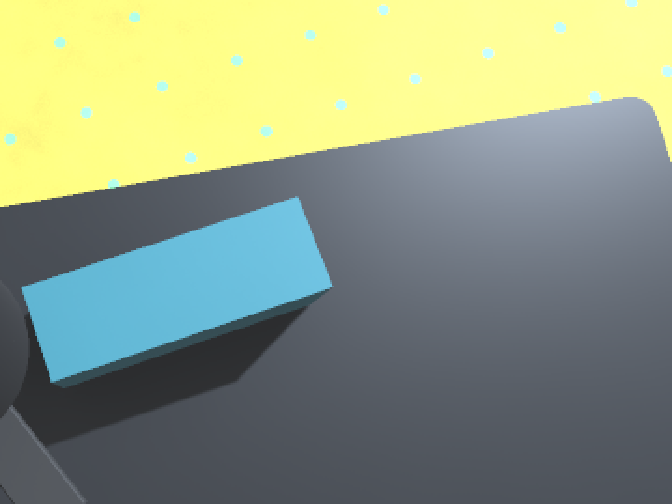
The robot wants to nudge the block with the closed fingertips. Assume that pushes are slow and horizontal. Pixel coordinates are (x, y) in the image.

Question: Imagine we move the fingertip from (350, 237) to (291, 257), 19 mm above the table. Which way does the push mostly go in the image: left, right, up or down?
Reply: left

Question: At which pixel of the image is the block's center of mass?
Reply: (175, 296)

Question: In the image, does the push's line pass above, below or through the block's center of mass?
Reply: Through it

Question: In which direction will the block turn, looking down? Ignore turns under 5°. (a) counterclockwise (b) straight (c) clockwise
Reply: b
